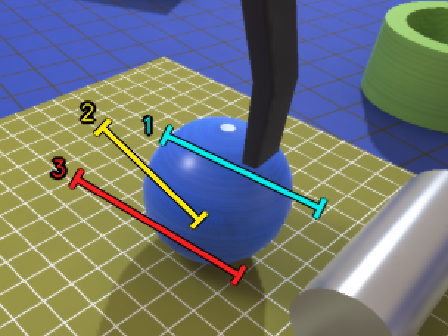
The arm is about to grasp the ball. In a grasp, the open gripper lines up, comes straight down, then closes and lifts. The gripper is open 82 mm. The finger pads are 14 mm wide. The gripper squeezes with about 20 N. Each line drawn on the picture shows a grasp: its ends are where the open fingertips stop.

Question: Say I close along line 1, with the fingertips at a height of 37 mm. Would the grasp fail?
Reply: No
